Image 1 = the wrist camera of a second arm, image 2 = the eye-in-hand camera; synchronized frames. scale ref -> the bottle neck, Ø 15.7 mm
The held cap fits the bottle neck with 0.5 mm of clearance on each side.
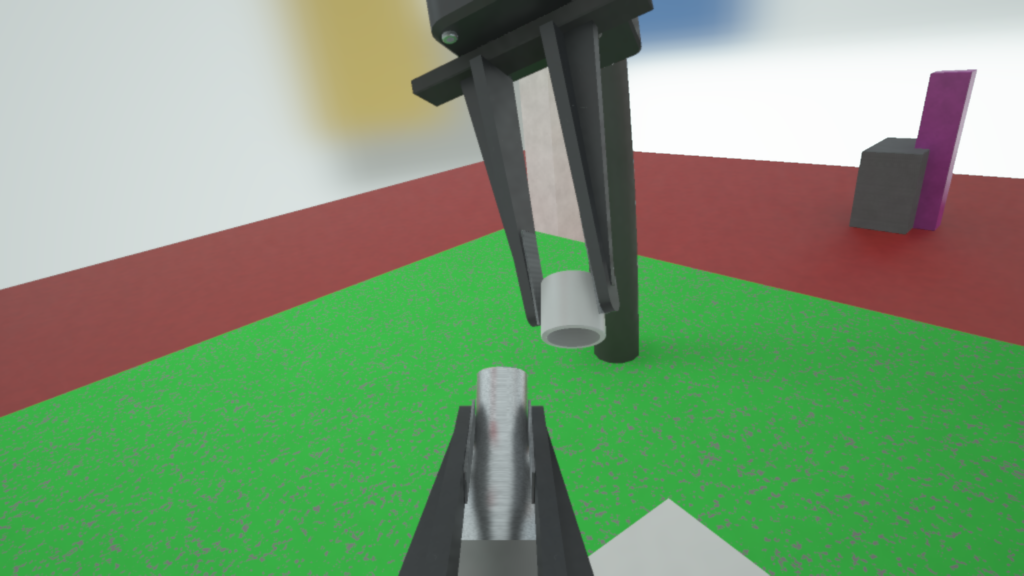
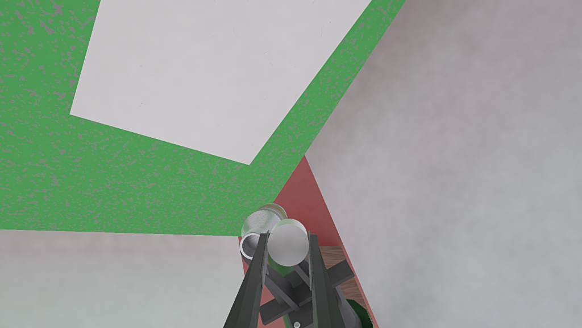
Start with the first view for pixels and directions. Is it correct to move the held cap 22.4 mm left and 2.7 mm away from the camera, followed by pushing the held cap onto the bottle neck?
Yes. It's already straight, so go ahead.
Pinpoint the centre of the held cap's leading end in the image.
[573, 337]
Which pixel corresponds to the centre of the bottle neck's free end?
[502, 374]
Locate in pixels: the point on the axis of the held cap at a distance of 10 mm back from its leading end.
[572, 308]
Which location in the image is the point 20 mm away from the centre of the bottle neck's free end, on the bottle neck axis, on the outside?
[502, 315]
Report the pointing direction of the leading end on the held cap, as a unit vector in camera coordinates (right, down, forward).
[-0.02, 0.90, -0.44]
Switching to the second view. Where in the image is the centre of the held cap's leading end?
[288, 237]
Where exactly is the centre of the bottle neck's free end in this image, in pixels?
[253, 246]
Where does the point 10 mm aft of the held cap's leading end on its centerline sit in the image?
[288, 241]
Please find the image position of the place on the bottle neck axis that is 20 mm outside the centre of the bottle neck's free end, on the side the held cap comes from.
[246, 255]
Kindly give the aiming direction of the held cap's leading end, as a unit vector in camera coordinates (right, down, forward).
[0.01, 0.04, 1.00]
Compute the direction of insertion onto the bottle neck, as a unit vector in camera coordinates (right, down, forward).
[0.04, 0.04, 1.00]
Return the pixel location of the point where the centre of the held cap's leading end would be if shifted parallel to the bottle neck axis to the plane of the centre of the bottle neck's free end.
[289, 233]
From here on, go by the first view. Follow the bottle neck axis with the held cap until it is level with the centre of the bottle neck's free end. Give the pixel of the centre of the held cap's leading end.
[575, 370]
